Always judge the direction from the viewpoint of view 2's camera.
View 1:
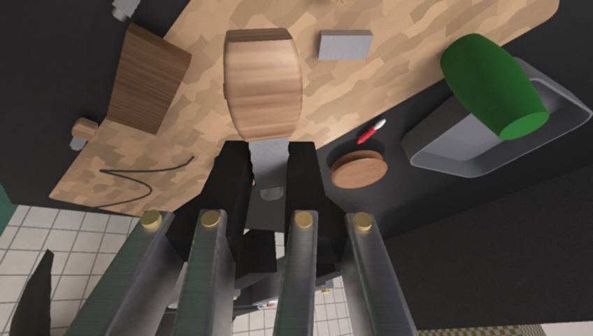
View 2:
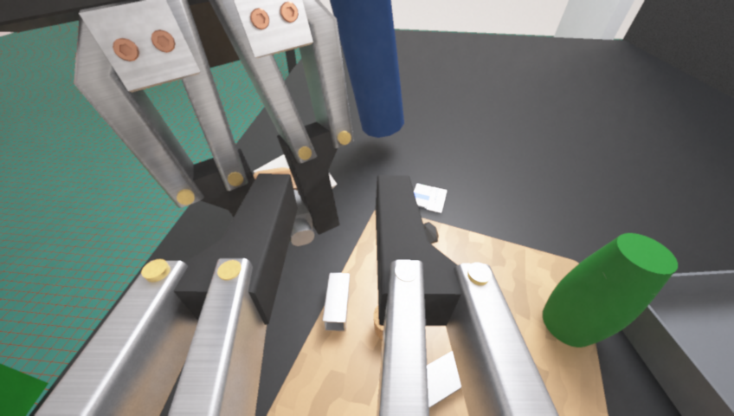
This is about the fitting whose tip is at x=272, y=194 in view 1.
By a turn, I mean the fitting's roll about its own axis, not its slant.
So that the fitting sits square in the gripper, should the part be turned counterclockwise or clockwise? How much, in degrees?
13° counterclockwise
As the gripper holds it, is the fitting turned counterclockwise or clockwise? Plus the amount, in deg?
13° clockwise
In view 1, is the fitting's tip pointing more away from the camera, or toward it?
away
